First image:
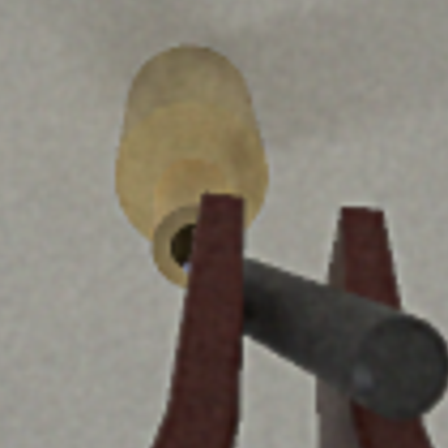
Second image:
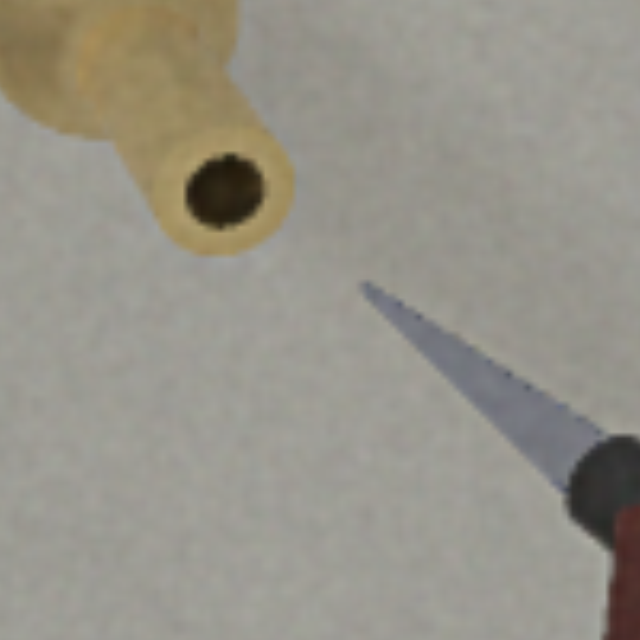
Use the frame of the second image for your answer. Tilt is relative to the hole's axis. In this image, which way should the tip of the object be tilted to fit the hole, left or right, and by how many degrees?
Right, 14 degrees

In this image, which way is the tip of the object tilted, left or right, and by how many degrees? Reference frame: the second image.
Left, 14 degrees

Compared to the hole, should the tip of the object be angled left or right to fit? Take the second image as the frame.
Right.

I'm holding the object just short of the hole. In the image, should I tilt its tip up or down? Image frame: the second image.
Down

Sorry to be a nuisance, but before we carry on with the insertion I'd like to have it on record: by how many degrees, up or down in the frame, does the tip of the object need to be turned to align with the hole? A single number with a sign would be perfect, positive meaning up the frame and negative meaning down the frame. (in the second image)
-4°

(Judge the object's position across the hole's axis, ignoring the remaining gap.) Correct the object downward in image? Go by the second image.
Yes

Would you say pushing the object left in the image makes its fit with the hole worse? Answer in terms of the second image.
No

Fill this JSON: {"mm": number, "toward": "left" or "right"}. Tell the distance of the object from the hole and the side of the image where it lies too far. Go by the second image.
{"mm": 4, "toward": "right"}

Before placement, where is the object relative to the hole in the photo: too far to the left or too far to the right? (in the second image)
It's too far to the right.
